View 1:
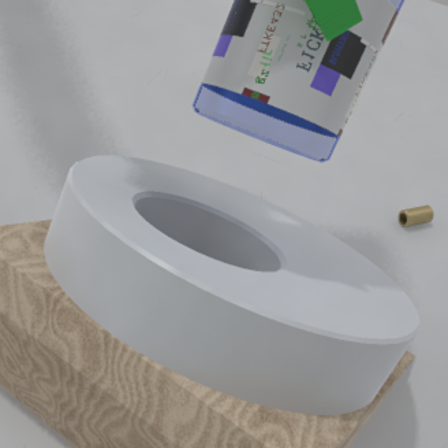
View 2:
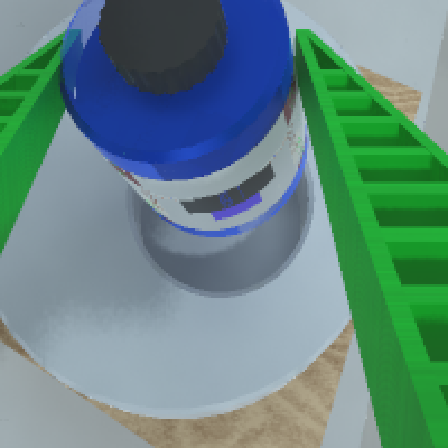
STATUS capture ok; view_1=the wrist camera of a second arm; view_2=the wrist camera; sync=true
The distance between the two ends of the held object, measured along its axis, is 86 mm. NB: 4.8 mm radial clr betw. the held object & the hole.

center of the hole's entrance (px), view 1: (209, 229)
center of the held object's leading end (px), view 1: (258, 137)
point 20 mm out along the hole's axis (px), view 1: (229, 187)
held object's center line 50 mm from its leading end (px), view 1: (311, 14)
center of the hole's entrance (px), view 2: (220, 188)
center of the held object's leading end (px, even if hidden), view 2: (219, 141)
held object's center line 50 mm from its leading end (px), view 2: (189, 78)
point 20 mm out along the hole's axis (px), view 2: (220, 170)
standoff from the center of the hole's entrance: 43.8 mm
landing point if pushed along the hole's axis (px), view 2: (220, 182)
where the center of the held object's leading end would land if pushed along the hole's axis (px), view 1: (214, 230)
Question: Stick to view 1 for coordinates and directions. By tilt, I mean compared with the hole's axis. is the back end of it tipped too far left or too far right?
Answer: left
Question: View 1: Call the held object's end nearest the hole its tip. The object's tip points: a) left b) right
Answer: b
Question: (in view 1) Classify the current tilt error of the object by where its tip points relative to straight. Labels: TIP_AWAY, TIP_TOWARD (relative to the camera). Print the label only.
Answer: TIP_TOWARD
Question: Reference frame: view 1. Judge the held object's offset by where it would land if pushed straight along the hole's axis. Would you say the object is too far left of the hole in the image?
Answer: No
